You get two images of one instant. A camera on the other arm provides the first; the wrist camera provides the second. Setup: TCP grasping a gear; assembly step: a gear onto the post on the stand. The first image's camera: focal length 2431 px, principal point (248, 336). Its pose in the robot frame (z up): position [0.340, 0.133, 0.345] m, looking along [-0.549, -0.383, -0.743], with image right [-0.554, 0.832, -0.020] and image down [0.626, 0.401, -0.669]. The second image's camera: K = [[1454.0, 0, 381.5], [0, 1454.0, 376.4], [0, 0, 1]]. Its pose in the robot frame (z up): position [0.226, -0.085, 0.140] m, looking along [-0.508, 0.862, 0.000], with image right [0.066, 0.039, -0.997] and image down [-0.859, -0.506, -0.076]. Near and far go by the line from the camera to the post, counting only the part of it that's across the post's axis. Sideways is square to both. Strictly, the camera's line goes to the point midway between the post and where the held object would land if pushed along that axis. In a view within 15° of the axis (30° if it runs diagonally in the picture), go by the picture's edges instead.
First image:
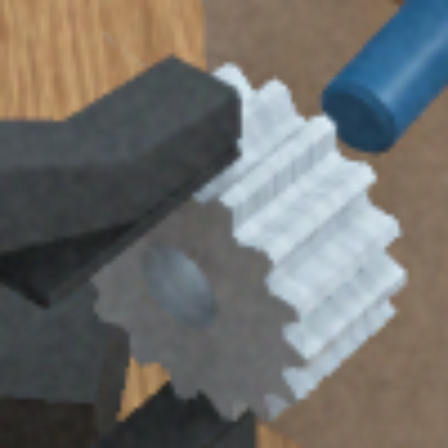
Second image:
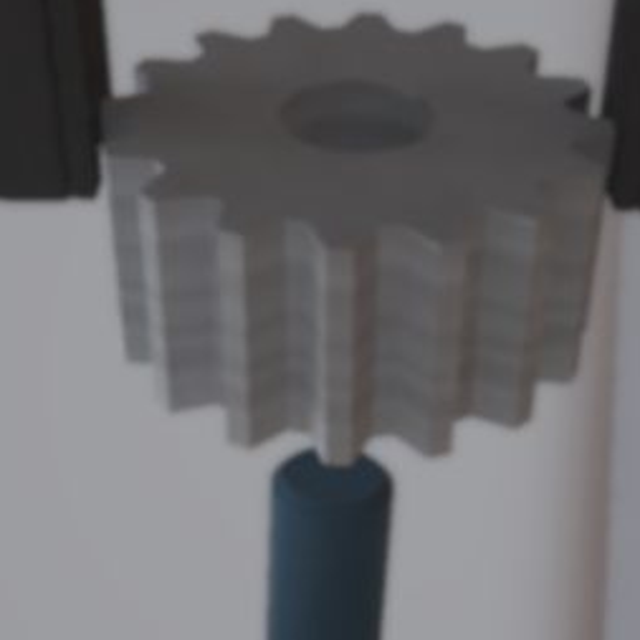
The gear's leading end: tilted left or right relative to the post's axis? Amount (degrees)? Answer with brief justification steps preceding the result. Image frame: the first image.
Leading end at (278, 204)
10 mm back along its center line: (223, 250)
If it were straight, that would be at (231, 256)
The difference has a component of 9.9 px left
At about 8.63 px/mm, that's 9.9 / 8.63 = 1.1 mm
Its back end leans asin(1.1 / 10) = 6° that way, so its leading end points right
Answer: right, 6°
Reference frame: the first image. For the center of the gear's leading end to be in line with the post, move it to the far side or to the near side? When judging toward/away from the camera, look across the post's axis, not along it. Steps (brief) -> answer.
The first image: leading end at (278, 204), post at (353, 122)
The second image: leading end at (353, 314), post at (333, 472)
Let g be the gap along the axis, d the offset away from the first image's camera, and s the offset to the right in the first image
s ≈ 0.0 mm
In the first image it looks 13.1 mm out along the axis: 0.78 g + 0.63 d = 13.1
In the second image it looks 13.0 mm out along the axis: 0.83 g - 0.29 d + 0.48 s = 13.0
Solving: g = 16.0 mm, d = 1.0 mm
Answer: near side
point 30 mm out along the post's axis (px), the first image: (215, 273)
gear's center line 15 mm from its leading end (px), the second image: (356, 149)
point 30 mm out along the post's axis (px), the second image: (352, 149)
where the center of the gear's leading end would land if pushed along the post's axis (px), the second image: (343, 476)
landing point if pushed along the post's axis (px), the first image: (350, 126)
